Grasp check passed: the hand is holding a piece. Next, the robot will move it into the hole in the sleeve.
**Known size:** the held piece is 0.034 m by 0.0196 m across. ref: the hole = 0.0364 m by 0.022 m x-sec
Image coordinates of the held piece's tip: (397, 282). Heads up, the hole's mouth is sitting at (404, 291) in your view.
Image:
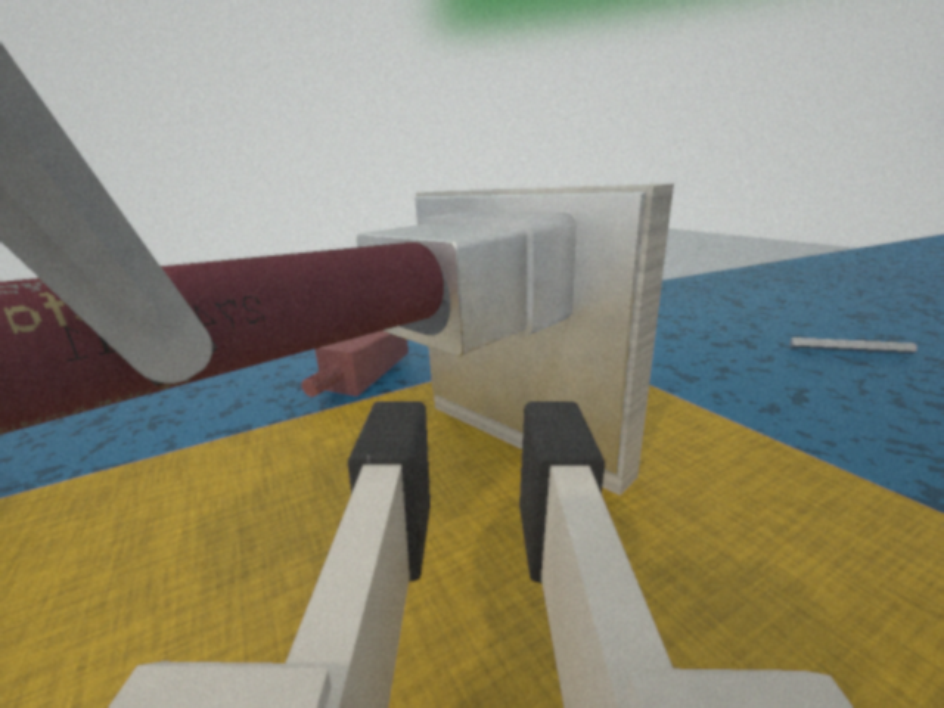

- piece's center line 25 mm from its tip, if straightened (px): (310, 303)
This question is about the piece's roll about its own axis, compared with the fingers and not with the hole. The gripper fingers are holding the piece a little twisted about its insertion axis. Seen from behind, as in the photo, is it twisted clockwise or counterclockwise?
Counterclockwise
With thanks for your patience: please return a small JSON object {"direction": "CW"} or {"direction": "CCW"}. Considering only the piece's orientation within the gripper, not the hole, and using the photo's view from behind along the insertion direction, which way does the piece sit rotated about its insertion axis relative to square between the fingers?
{"direction": "CCW"}
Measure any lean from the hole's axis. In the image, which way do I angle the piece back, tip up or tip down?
Tip up
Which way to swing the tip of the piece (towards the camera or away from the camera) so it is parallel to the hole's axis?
towards
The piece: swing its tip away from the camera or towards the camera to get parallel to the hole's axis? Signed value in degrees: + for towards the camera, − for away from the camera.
5.5
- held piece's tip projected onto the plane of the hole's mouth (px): (403, 281)
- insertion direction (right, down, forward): [0.71, -0.32, 0.63]
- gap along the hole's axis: 1.8 mm
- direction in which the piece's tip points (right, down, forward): [0.66, -0.27, 0.70]
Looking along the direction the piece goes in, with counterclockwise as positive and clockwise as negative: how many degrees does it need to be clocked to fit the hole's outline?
-8.3°
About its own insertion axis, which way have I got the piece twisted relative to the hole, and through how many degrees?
Counterclockwise, through 8.3 degrees.
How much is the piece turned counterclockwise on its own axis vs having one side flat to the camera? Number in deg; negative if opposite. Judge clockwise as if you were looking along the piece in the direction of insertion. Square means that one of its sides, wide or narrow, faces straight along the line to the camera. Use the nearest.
-4.2
